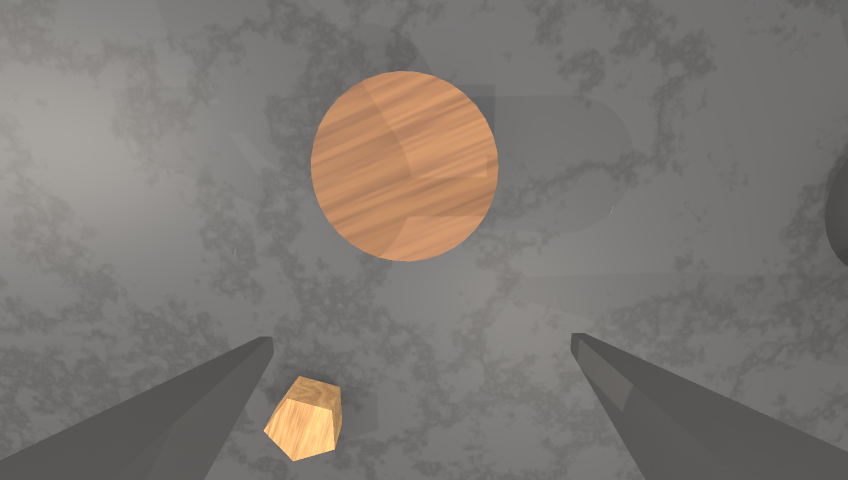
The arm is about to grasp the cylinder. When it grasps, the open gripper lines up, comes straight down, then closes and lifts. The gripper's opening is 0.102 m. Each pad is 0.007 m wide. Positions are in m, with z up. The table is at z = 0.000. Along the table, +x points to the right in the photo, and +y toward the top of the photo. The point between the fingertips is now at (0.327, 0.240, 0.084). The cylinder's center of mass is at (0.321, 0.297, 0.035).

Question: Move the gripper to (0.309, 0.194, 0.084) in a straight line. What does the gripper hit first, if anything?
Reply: Nothing
